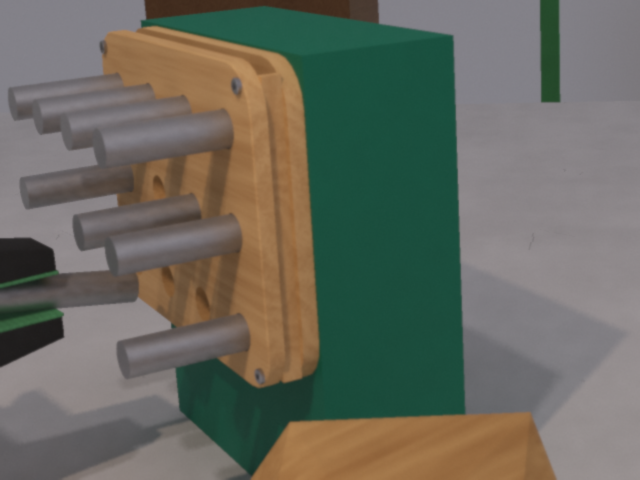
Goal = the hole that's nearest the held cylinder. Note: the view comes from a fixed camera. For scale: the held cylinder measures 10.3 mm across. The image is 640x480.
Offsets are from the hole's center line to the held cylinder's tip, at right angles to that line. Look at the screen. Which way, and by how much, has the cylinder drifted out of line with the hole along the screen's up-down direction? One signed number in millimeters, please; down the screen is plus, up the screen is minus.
-1 mm

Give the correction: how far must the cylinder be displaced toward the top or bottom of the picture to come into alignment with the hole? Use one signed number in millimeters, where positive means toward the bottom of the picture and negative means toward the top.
+1 mm

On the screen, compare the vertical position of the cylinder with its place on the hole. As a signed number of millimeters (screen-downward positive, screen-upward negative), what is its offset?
-1 mm

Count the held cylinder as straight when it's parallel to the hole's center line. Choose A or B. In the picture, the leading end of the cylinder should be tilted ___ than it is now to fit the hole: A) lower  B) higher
B

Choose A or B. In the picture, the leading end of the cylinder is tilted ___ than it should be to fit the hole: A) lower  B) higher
A

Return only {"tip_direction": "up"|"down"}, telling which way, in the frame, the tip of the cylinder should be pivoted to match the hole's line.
{"tip_direction": "up"}

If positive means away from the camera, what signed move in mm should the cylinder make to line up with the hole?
+3 mm

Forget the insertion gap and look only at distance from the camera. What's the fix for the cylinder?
Move it away from the camera.

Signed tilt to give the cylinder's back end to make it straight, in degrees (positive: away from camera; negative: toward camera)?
+8.2°
